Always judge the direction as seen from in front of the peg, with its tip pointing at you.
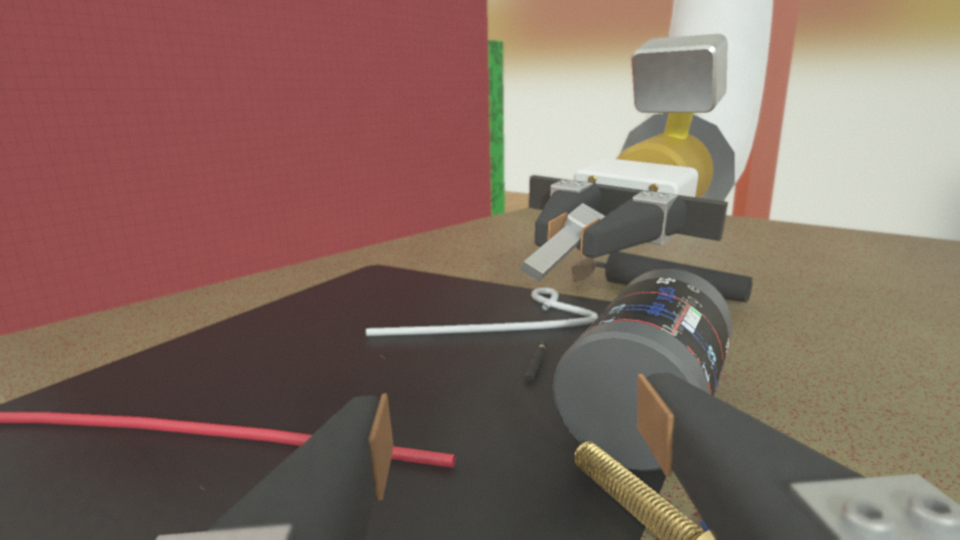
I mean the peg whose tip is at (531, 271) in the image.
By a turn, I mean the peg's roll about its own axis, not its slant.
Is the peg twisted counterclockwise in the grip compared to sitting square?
no

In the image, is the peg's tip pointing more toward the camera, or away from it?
toward
